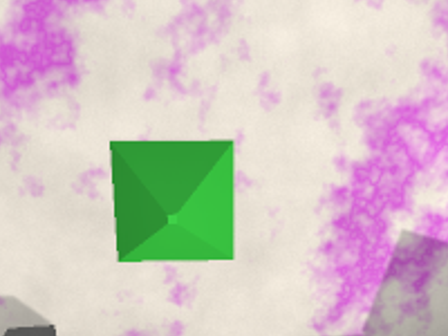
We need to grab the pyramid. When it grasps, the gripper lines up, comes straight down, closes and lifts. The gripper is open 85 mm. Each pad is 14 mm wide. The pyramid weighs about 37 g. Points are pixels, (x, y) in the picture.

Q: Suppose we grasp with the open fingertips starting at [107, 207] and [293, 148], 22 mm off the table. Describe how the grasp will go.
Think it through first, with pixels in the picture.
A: Way in: clear.
The fingers overlap it by 11 mm from their tips.
They meet a corner or a slope.
That's too steep for friction to hold.
Answer: It slips out of the fingers as they lift.
